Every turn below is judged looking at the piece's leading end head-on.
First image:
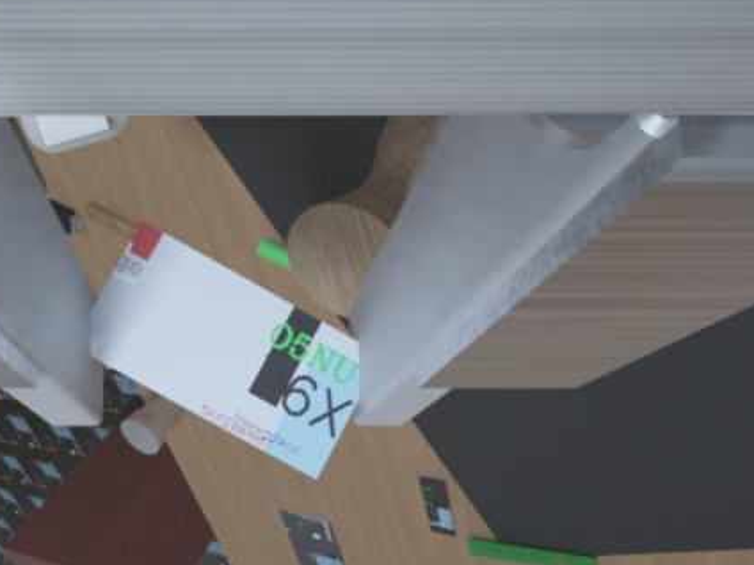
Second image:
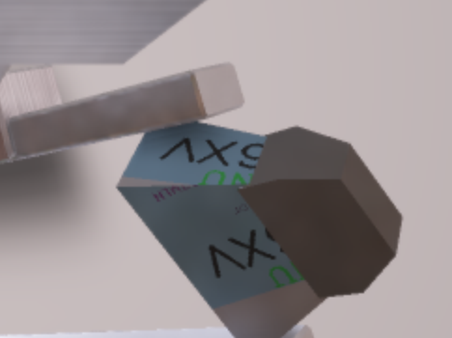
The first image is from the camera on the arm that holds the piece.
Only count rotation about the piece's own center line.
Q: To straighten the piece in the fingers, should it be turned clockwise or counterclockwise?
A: clockwise
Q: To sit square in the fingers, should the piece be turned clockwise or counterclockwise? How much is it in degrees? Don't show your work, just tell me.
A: clockwise, 29°
